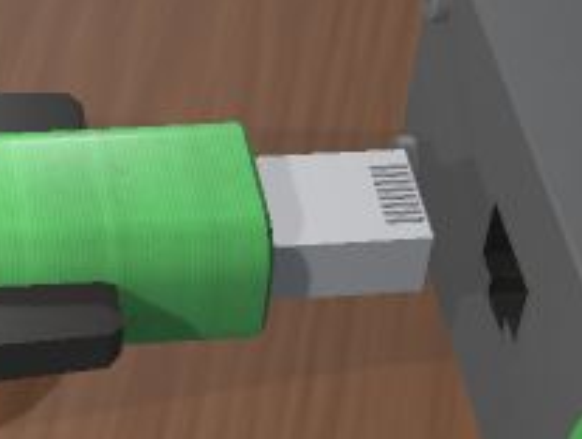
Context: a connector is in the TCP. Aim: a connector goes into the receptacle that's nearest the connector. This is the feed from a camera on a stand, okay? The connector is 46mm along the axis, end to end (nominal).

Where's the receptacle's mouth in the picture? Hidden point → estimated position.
(504, 271)
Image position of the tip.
(415, 219)
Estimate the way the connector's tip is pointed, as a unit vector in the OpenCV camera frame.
[0.98, -0.07, 0.17]
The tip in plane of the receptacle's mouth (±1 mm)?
No
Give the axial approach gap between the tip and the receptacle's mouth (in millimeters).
9 mm
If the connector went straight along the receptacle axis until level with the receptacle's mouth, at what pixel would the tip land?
(512, 213)
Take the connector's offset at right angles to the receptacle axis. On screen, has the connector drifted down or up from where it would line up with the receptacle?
Up
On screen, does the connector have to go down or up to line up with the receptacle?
Down
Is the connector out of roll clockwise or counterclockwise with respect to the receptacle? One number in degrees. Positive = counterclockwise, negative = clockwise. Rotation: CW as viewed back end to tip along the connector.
0.0
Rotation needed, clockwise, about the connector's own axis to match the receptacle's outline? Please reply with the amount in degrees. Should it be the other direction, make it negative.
0.0
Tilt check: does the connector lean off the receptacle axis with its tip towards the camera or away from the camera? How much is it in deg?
0.0°
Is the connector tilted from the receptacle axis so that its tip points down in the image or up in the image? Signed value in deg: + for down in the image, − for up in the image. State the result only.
0.0
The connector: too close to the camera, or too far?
Too close
